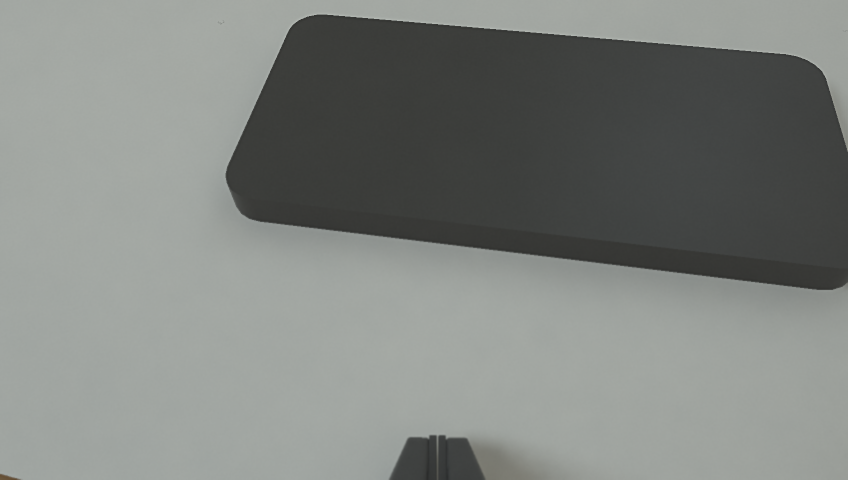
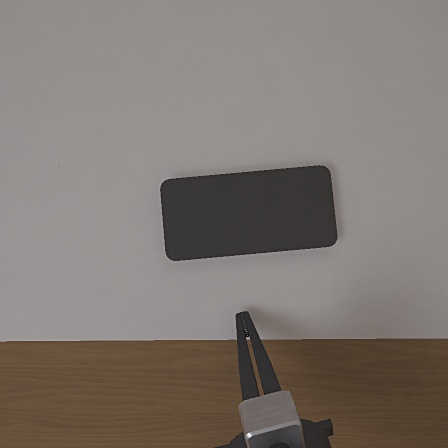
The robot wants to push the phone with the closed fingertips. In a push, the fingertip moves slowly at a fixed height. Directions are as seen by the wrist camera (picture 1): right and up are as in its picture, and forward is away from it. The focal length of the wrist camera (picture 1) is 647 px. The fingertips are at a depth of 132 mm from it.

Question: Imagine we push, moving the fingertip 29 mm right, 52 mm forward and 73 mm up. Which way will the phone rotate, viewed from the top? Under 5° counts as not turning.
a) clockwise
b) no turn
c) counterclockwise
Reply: b
